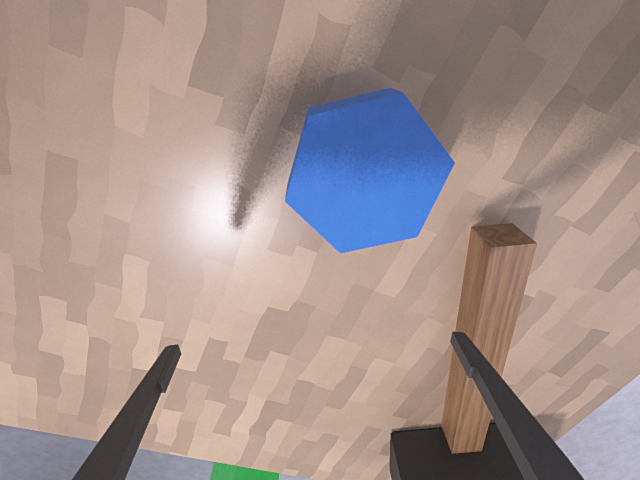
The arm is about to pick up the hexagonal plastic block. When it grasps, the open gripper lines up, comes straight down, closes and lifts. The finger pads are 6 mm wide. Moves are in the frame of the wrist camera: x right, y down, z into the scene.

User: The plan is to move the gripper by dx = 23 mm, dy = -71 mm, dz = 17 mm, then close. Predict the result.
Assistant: It's held firmly, and lifts cleanly.

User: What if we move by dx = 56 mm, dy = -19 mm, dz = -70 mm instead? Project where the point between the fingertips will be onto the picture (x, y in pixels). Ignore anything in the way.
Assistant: (601, 356)

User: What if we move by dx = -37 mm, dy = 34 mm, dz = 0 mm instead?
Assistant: (225, 426)

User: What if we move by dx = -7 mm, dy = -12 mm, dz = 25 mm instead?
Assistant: (302, 301)
